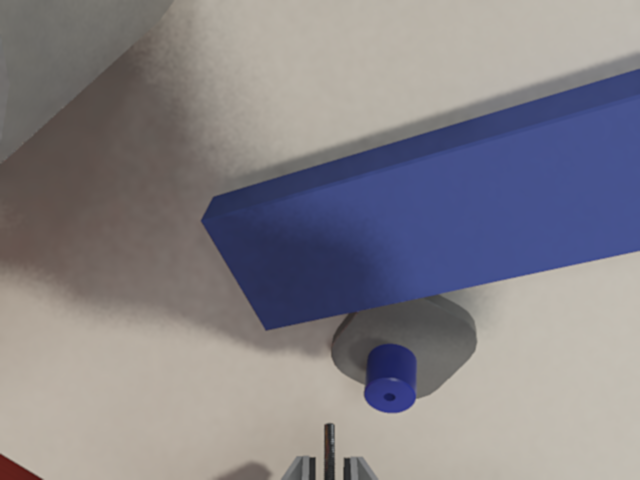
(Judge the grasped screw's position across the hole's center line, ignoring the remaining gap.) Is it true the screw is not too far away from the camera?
No
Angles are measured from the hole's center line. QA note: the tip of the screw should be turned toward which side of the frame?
Right
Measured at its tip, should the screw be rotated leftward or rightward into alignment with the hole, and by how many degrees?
Rightward, 8°
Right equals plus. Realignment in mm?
14.9 mm
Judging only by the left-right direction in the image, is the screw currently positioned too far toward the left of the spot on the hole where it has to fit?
Yes
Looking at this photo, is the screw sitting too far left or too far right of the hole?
It's sitting too far left.
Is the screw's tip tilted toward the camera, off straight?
Yes.
